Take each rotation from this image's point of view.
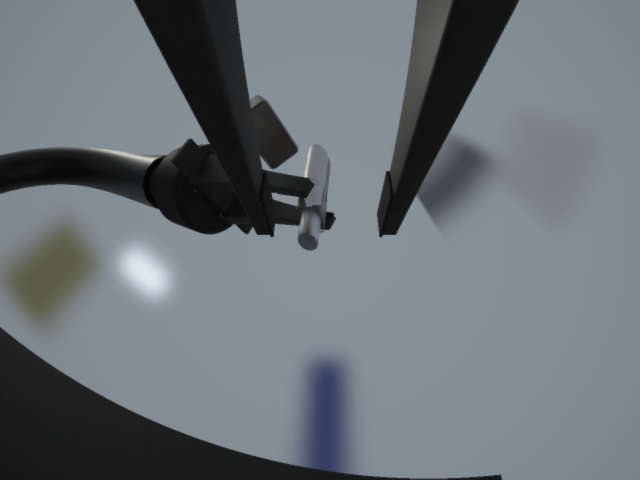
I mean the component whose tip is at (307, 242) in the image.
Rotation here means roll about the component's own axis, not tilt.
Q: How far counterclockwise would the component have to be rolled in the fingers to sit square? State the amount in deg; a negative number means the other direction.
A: 18
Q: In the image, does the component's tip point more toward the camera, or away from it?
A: Toward
